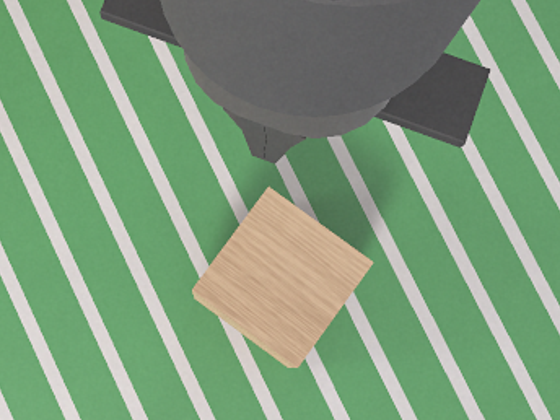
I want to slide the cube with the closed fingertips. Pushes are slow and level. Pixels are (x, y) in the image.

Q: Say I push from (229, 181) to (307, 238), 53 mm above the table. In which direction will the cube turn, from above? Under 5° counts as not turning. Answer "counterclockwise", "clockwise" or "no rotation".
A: clockwise
